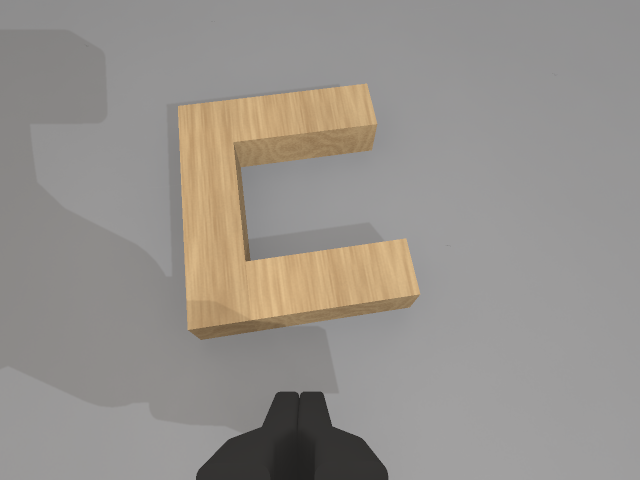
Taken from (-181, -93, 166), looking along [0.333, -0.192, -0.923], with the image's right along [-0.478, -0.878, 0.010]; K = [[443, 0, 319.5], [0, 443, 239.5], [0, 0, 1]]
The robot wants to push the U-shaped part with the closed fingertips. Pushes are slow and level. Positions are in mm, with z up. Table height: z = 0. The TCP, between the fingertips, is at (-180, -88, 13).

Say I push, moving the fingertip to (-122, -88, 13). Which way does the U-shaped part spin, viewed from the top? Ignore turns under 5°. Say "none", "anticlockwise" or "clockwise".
clockwise
